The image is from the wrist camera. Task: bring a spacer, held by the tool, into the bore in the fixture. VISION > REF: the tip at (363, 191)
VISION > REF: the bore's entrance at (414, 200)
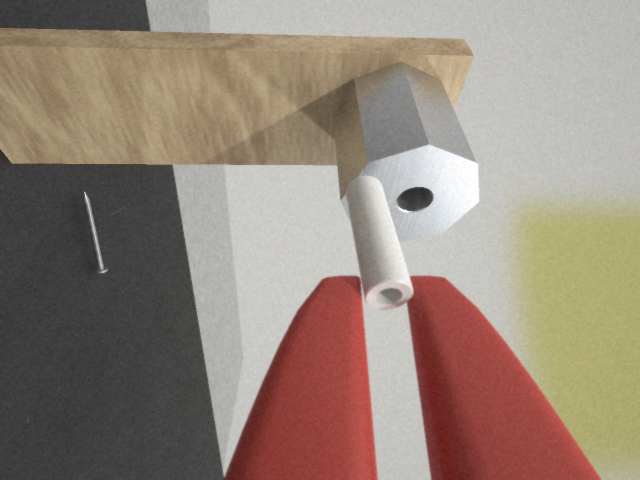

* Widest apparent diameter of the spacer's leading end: 37 px
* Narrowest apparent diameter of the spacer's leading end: 29 px
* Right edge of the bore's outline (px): (432, 196)
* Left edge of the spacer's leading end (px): (346, 195)
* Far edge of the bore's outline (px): (416, 211)
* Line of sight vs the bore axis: 49°
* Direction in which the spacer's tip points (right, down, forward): [-0.06, -0.70, 0.71]
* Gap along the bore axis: 5 mm
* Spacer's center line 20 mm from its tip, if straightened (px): (374, 261)
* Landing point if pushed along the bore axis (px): (361, 177)

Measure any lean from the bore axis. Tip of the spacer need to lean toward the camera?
Yes

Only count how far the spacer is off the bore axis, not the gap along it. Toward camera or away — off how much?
12 mm toward the camera.

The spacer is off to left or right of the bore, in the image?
Left

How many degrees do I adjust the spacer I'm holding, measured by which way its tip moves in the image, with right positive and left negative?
4°

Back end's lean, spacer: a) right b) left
a
